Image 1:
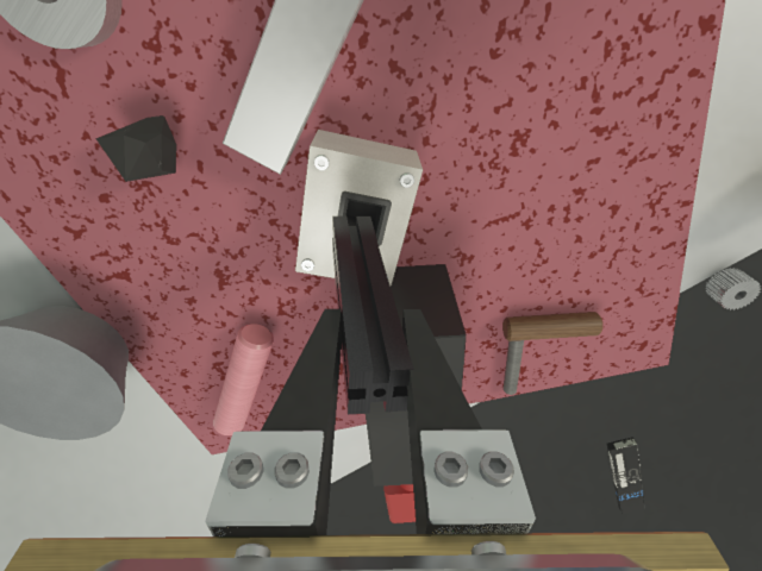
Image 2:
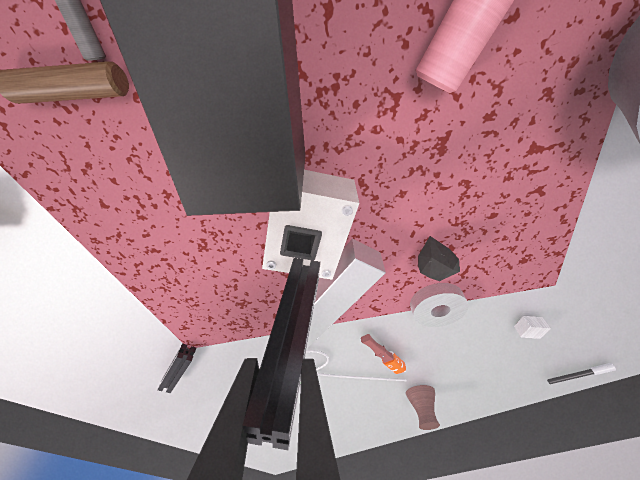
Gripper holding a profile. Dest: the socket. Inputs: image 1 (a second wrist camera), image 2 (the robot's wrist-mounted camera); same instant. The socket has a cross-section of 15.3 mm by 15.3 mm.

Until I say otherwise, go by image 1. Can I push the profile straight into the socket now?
Not yet. Swing the profile's tail end 7° left, pivoting on its tip. Turn it 8° clockwise, as seen from its tail end. Shift the profile 4.4 mm right and 2.6 mm farther from the camera. Then push it straight in.
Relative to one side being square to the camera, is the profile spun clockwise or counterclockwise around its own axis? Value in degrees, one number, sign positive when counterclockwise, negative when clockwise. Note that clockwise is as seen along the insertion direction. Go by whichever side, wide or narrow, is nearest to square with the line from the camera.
-11
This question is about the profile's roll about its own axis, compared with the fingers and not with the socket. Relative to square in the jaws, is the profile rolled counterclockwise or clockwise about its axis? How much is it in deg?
clockwise, 4°
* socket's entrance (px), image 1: (362, 220)
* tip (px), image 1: (350, 233)
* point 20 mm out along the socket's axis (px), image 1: (361, 241)
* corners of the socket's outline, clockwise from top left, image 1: (348, 201), (382, 208), (375, 238), (342, 232)
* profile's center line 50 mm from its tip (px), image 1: (364, 309)
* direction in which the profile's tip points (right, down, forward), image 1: [-0.14, -0.57, 0.81]
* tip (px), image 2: (306, 269)
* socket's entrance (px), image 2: (300, 244)
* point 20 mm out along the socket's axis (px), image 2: (298, 267)
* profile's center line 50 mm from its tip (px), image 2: (287, 350)
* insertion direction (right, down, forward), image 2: [-0.01, -0.62, 0.79]
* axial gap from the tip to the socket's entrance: 18.7 mm
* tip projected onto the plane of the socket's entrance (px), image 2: (307, 248)
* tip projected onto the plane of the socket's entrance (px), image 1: (352, 214)
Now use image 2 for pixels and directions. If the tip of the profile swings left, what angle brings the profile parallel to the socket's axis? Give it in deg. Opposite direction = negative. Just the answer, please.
7
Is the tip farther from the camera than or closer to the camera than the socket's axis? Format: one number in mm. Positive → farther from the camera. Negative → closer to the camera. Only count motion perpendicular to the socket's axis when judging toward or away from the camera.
2.7
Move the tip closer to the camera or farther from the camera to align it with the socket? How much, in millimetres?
closer, 2.7 mm
